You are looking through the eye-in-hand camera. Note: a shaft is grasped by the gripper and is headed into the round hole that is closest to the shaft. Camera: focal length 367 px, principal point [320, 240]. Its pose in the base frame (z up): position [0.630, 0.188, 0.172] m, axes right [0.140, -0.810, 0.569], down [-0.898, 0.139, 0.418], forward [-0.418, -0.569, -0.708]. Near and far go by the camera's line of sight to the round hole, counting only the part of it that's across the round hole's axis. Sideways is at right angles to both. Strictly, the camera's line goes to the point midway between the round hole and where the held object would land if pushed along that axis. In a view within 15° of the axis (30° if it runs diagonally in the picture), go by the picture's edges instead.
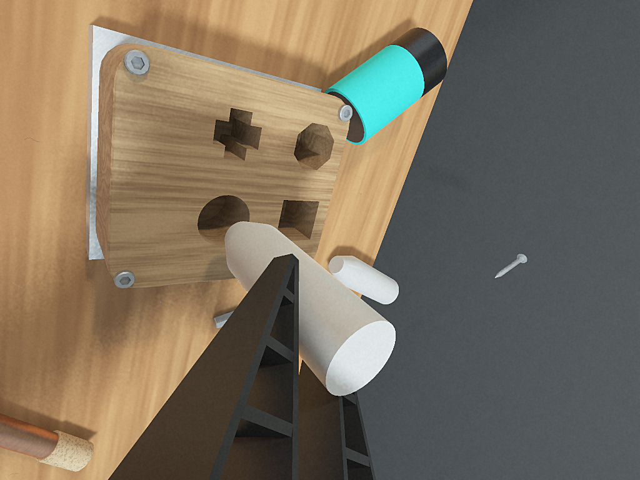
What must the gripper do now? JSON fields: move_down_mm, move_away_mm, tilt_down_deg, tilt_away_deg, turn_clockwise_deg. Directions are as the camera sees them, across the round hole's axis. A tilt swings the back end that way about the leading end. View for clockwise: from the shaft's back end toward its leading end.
{"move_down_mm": 0.0, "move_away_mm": 0.1, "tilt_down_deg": 0, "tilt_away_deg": 0, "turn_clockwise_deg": 0}

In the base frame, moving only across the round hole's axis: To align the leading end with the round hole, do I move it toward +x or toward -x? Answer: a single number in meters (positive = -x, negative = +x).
0.000

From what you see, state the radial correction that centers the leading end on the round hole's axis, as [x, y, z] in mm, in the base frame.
[0.0, 0.0, 0.0]

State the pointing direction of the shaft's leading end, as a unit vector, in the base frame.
[0.01, 0.00, -1.00]
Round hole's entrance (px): [224, 220]
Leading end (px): [240, 236]
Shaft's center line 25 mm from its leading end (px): [272, 269]
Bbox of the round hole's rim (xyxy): [197, 195, 249, 245]
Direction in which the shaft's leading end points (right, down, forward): [-0.57, -0.42, 0.71]
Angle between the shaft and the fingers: 44.4°
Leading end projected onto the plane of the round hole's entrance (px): [224, 220]
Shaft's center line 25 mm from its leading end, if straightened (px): [272, 268]
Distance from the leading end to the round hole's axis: 0.000 m
